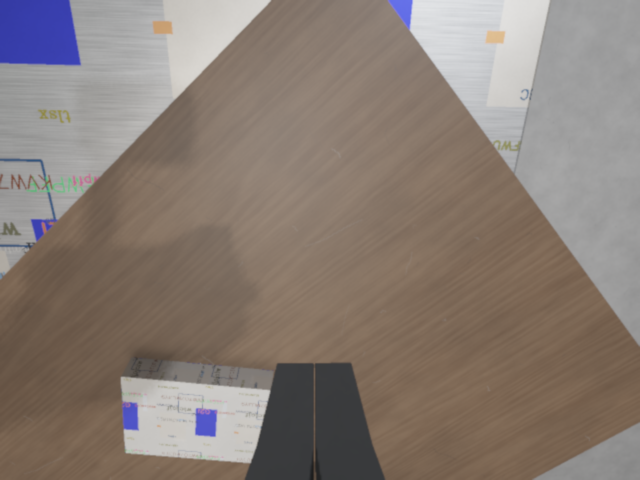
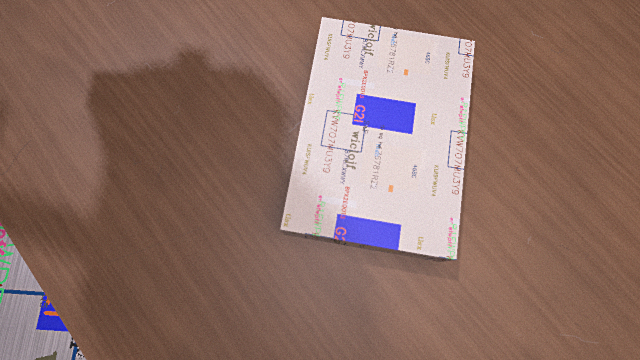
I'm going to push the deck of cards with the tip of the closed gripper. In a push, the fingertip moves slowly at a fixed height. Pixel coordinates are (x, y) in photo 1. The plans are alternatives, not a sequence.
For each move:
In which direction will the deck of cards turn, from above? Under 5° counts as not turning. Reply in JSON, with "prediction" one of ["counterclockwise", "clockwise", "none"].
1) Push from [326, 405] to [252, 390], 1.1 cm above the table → {"prediction": "counterclockwise"}
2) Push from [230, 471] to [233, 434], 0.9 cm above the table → {"prediction": "counterclockwise"}
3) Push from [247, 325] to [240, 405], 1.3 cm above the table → {"prediction": "clockwise"}
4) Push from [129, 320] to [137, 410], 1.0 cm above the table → {"prediction": "counterclockwise"}
